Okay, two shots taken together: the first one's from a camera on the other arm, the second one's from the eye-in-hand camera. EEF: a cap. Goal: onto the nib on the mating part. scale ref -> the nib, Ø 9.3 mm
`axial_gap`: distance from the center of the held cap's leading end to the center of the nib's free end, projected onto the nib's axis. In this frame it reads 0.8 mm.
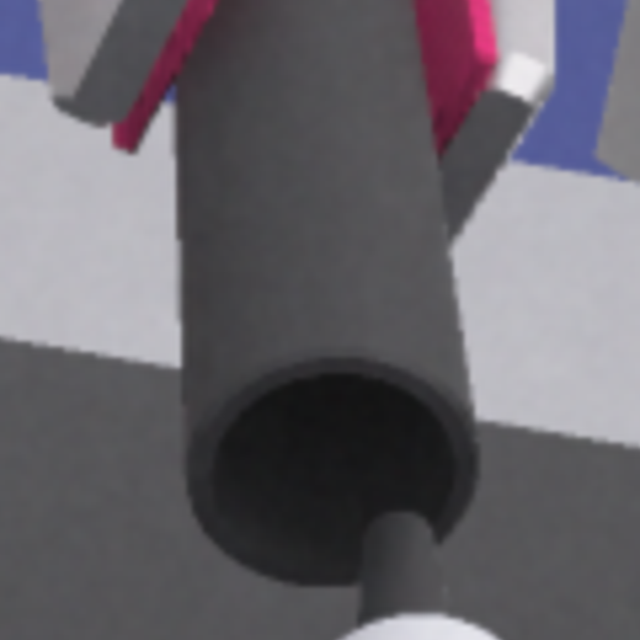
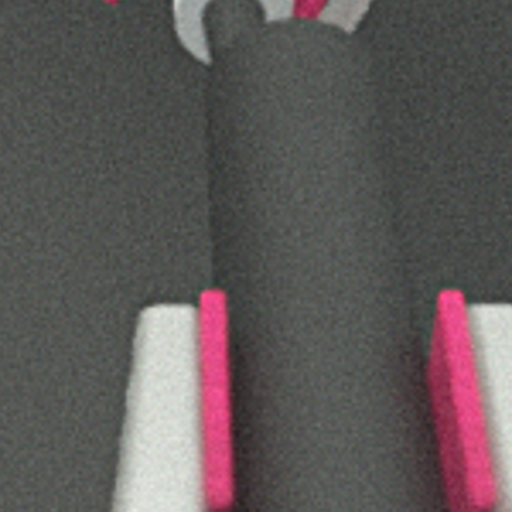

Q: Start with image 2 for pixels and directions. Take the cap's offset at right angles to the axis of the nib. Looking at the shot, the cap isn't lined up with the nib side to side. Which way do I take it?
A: Left
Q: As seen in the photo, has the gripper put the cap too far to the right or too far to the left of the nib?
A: It has put it too far to the right.
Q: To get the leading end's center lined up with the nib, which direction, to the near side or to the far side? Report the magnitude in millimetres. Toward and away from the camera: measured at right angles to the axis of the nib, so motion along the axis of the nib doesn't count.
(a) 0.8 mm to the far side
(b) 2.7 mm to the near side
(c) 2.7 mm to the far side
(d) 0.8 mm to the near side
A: a
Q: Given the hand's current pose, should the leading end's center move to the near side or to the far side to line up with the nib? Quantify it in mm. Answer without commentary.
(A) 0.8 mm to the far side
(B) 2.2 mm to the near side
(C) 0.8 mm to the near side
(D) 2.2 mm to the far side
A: A
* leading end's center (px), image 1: [333, 475]
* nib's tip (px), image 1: [398, 539]
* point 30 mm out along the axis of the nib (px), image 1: [361, 154]
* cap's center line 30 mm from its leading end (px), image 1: [298, 93]
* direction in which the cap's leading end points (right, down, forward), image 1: [0.00, 0.71, -0.70]
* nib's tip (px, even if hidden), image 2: [237, 99]
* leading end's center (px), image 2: [291, 91]
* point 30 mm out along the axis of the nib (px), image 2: [253, 403]
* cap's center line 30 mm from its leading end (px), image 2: [324, 398]
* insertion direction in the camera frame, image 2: [0.02, -0.73, 0.69]
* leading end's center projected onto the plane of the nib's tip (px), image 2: [290, 84]
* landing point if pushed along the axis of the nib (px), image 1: [333, 487]
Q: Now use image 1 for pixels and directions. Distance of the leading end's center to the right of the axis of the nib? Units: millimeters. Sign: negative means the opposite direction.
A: -2.4
